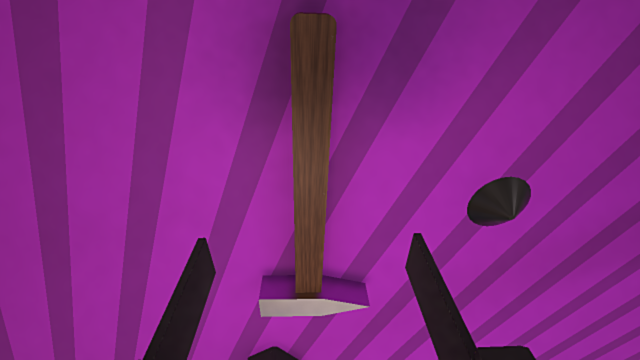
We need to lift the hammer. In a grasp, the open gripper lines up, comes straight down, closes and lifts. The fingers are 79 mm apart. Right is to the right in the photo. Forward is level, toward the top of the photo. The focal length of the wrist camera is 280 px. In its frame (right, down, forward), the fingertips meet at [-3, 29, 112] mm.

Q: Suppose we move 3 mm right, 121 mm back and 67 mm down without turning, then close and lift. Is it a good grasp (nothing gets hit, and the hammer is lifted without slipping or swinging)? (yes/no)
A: no

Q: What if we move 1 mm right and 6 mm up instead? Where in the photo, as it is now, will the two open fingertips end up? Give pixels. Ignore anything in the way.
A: [209, 269] and [416, 264]

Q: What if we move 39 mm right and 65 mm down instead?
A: [309, 170] and [440, 168]
